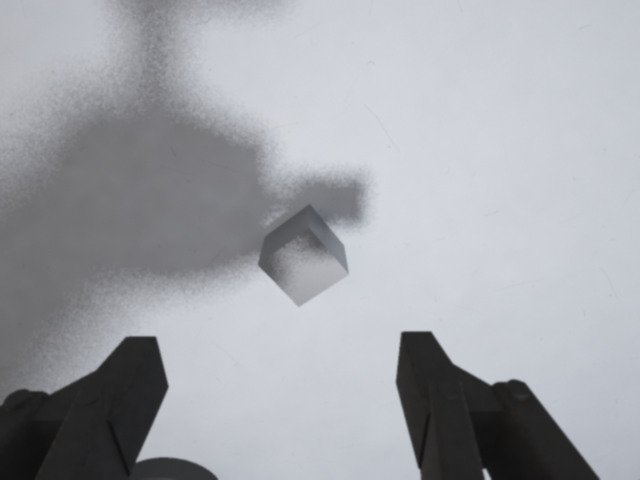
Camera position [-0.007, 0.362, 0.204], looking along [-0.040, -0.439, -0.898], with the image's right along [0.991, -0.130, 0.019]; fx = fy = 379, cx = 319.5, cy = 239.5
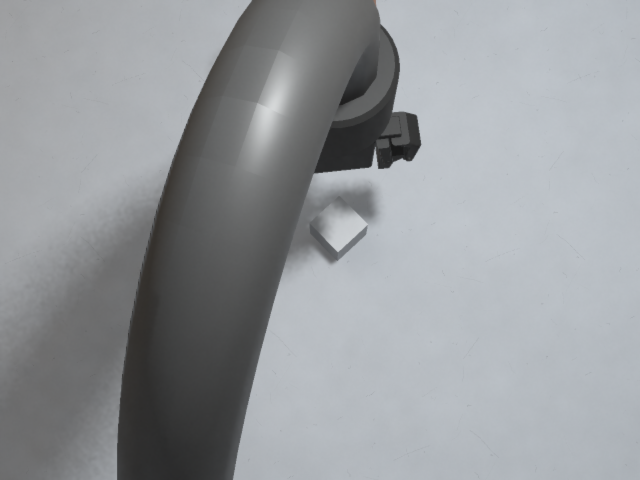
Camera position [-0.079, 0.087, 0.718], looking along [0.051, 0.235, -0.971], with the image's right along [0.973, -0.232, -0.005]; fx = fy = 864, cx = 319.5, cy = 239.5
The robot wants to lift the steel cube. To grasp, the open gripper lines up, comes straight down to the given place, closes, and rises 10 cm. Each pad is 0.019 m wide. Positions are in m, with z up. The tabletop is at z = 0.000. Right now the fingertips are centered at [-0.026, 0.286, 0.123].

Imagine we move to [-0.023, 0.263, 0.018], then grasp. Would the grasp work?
Yes

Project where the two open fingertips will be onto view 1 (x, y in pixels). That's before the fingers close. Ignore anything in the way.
[249, 254] and [367, 252]

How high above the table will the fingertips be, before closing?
0.018 m

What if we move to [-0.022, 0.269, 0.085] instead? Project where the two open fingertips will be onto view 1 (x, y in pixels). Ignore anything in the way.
[221, 321] and [389, 318]

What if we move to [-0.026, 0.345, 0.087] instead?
[144, 127] and [365, 124]
